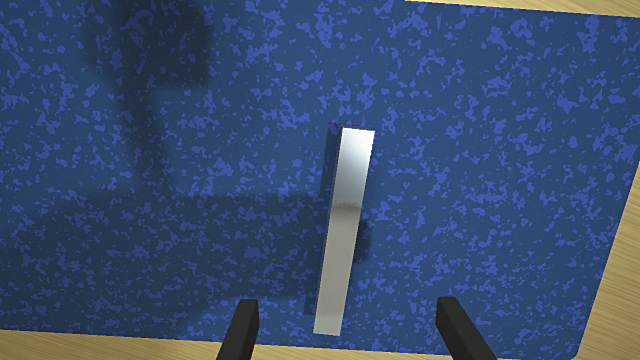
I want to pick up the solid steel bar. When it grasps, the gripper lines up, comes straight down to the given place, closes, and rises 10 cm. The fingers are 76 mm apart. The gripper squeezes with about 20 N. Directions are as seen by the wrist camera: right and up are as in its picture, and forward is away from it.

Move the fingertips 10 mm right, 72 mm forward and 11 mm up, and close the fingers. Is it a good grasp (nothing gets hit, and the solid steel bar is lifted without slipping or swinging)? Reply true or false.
true

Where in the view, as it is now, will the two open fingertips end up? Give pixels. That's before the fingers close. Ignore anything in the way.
(295, 250) and (411, 248)
